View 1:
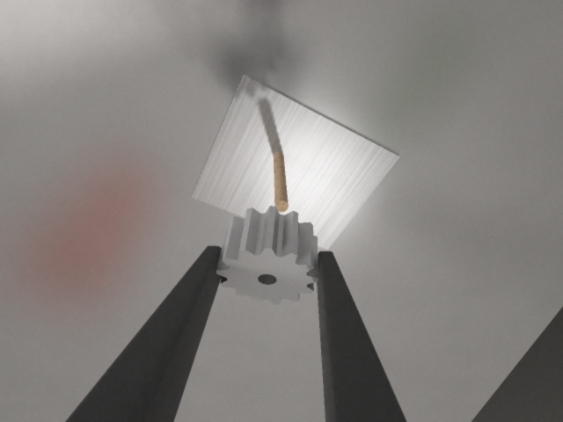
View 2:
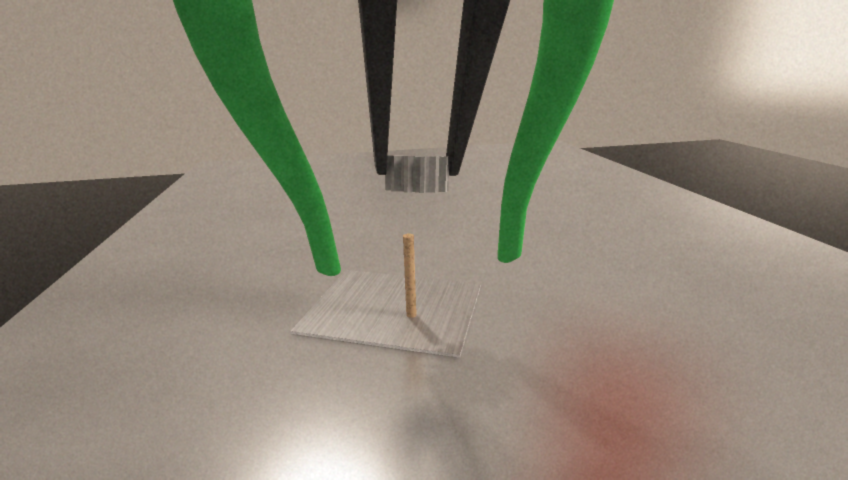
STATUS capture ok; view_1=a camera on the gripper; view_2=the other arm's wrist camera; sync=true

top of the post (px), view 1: (281, 206)
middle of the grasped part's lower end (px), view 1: (271, 238)
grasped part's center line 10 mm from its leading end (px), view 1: (269, 258)
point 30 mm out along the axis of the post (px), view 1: (284, 246)
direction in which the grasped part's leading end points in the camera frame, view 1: [0.06, -0.71, 0.70]
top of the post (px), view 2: (408, 235)
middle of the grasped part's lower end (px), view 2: (416, 190)
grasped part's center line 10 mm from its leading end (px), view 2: (417, 172)
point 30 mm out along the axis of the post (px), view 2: (406, 189)
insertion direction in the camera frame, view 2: [0.02, 0.92, 0.39]
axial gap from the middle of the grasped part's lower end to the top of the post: 30.4 mm
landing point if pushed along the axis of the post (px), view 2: (418, 237)
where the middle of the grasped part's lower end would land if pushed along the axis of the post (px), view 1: (270, 198)
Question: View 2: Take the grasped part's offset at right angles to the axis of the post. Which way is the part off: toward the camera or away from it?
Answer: Toward the camera, 3.7 mm.
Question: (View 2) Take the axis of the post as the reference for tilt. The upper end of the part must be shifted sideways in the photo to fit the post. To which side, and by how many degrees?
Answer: Left, 3°
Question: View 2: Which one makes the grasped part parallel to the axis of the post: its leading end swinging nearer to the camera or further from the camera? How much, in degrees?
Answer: 12° further
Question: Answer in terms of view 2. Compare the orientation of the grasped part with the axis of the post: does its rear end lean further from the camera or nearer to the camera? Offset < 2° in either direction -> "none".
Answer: further
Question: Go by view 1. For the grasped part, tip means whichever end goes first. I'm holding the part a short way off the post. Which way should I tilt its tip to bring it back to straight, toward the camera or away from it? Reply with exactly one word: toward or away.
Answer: away
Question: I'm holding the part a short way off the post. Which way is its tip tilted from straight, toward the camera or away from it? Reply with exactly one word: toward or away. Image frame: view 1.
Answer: toward
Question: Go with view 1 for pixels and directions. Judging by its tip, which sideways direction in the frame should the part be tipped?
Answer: Left
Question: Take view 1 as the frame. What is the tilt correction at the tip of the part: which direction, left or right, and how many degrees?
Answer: Left, 5°
